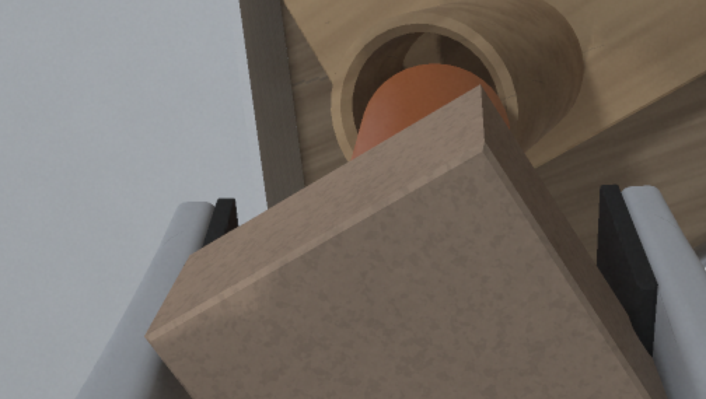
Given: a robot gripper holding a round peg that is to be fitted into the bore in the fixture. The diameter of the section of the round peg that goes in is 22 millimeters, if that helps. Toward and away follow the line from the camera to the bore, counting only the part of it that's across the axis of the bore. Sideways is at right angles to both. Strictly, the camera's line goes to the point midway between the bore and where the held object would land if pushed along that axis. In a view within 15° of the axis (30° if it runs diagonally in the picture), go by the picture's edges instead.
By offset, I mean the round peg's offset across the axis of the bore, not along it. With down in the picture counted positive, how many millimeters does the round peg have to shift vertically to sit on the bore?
-4 mm

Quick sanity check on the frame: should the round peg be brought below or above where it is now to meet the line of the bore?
Above

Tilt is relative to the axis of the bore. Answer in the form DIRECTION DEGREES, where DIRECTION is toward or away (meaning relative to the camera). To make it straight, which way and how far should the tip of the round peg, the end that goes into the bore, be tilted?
toward 10

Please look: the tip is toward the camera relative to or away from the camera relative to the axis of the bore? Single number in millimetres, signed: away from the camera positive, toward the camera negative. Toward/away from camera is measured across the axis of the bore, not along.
-3

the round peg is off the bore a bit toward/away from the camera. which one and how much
toward, 3 mm

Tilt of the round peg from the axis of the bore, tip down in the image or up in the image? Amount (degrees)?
up, 15°
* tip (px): (435, 135)
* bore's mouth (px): (421, 111)
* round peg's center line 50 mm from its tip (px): (424, 298)
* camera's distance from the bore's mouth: 16.1 cm
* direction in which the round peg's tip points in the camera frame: [0.05, -0.30, 0.95]
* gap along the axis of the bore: 7 mm
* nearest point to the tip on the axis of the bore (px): (406, 119)
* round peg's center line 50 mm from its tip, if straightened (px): (283, 227)
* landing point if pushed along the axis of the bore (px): (449, 126)
